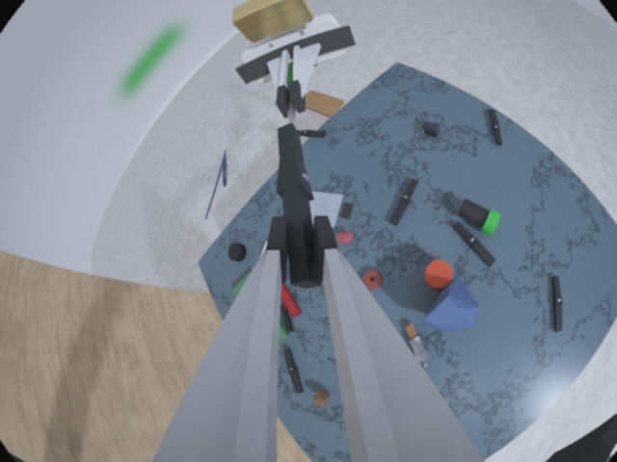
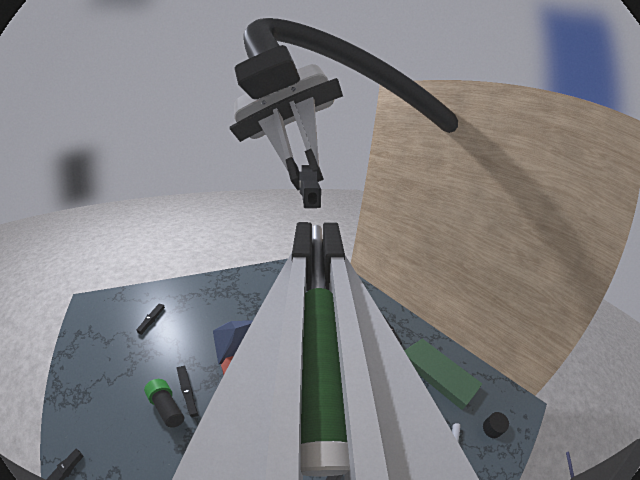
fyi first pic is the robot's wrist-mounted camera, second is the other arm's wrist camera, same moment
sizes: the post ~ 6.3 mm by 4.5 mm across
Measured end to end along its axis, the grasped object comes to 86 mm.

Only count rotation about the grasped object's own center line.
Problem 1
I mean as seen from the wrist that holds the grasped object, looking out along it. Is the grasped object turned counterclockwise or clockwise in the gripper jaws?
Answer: counterclockwise
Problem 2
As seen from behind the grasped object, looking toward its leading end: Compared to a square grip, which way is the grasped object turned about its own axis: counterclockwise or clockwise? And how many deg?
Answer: 25° counterclockwise
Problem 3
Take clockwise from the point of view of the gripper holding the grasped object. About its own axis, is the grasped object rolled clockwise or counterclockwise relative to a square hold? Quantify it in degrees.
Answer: 25° counterclockwise
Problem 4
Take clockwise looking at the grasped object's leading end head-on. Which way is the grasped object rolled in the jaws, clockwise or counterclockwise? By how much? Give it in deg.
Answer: 25° clockwise
